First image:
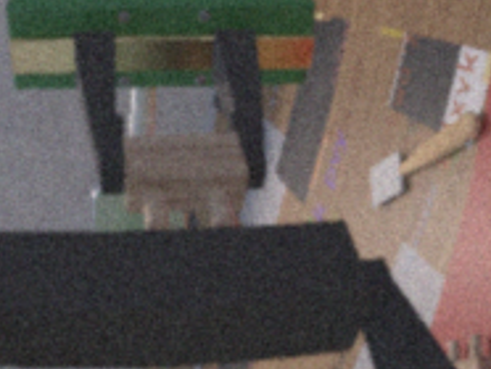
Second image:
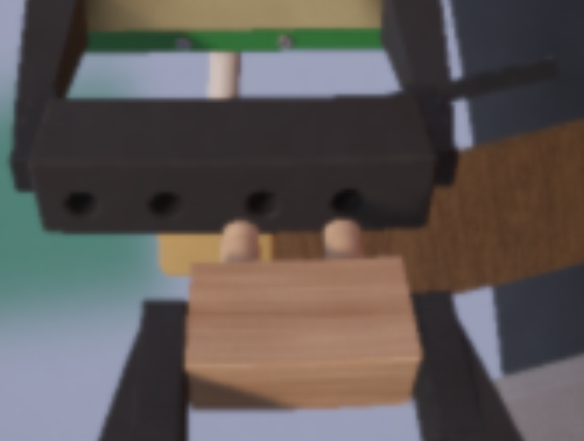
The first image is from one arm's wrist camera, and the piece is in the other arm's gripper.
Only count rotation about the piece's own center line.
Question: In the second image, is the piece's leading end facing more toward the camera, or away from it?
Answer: Away
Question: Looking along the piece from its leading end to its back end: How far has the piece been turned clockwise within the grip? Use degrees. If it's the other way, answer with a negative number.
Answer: 0
